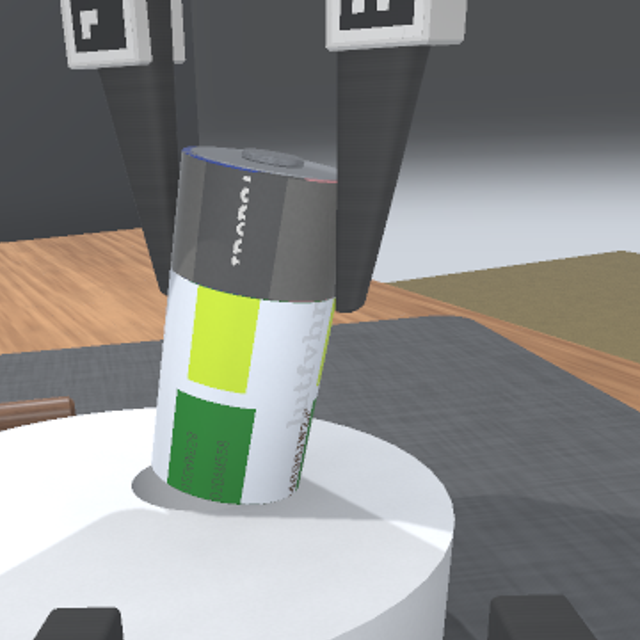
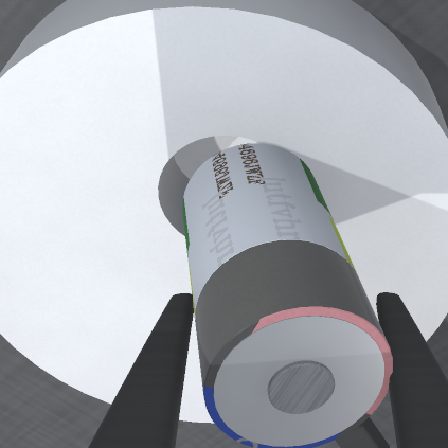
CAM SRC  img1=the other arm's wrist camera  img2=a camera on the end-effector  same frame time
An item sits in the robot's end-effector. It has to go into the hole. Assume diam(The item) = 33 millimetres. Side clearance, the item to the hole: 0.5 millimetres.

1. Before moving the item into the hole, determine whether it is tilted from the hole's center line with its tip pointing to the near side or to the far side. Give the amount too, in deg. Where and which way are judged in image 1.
far side, 2.2°
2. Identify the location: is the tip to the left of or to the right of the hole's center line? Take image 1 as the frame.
right
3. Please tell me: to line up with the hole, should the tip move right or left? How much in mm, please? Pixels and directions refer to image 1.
left, 4.4 mm
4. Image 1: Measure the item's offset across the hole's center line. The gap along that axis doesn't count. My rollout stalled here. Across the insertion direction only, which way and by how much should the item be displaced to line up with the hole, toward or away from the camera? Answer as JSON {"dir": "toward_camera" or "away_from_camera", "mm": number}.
{"dir": "away_from_camera", "mm": 3.7}
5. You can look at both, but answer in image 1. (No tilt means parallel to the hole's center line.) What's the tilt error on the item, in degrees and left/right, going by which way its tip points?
10.8° left
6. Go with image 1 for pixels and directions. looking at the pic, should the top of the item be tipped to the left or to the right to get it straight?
left
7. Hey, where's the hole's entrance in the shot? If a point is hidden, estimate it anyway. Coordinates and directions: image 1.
(206, 479)
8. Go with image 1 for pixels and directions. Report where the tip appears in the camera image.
(225, 472)
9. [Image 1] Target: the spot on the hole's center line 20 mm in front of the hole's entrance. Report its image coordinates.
(200, 392)
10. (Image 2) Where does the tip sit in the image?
(251, 204)
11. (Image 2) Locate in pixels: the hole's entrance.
(227, 195)
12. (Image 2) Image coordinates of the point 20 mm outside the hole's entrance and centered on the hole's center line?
(222, 247)
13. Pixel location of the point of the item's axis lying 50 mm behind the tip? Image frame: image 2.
(288, 342)
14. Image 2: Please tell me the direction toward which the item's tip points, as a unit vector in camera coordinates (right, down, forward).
[-0.17, -0.49, 0.85]
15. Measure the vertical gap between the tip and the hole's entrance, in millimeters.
3.1 mm
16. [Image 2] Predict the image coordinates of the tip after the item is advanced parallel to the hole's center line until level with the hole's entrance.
(251, 197)
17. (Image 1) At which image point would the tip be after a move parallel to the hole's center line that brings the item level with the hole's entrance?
(226, 485)
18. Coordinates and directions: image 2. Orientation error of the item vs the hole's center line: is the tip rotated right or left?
left
